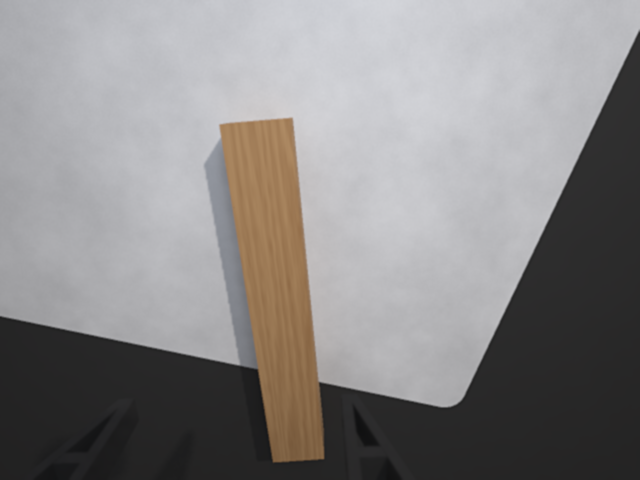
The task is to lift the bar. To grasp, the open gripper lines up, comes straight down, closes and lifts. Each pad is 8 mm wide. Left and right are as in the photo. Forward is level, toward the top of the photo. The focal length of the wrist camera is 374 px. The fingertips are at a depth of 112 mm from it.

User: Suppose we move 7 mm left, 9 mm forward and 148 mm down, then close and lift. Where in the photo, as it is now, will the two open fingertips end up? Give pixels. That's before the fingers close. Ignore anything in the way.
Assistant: (224, 230) and (316, 228)

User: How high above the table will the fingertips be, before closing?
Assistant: 34 mm

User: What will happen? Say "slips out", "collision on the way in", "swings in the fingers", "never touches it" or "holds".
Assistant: never touches it

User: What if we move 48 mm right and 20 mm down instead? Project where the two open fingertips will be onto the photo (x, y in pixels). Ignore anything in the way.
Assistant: (299, 365) and (473, 362)

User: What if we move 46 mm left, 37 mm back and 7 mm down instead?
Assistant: (31, 478) and (206, 474)

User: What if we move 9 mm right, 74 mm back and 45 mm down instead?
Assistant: (223, 461) and (351, 459)

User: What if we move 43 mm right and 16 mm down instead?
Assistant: (285, 373) and (464, 370)

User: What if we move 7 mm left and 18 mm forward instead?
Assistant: (103, 360) and (319, 356)

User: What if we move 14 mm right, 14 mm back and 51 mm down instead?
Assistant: (225, 347) and (364, 344)
